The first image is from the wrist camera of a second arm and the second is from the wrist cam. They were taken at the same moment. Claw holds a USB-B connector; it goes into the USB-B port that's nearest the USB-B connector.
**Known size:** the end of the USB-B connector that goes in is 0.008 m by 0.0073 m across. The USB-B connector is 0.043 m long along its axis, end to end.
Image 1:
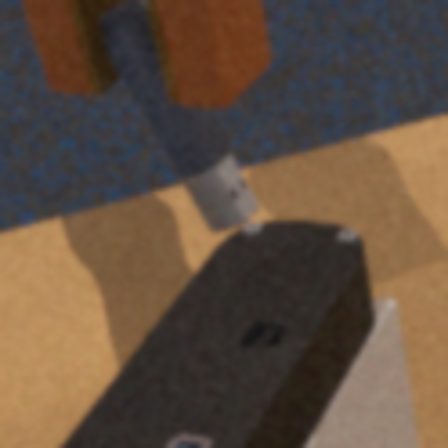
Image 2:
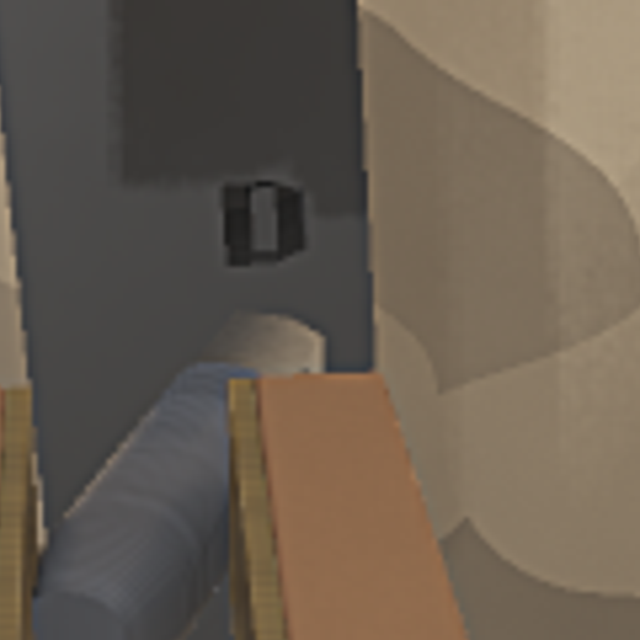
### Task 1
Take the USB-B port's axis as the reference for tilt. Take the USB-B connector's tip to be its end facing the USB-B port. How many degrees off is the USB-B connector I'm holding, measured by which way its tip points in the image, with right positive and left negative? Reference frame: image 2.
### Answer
21.1°
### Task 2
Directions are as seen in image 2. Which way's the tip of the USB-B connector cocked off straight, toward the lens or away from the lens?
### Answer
Away
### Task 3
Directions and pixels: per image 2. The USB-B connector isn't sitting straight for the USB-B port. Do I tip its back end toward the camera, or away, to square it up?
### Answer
Away
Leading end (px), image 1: [238, 220]
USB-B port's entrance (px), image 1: [264, 335]
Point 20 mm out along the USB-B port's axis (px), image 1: [245, 249]
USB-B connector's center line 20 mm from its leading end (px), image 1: [185, 125]
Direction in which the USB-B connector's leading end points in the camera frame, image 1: [0.38, 0.85, 0.37]
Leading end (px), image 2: [280, 360]
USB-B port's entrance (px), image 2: [265, 223]
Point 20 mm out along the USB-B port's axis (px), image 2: [281, 329]
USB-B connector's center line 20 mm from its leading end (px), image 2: [198, 475]
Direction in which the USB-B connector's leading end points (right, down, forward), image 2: [0.35, -0.26, 0.90]
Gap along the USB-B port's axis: 26.1 mm
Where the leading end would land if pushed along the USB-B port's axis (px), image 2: [258, 218]
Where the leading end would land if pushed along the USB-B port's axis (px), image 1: [263, 333]
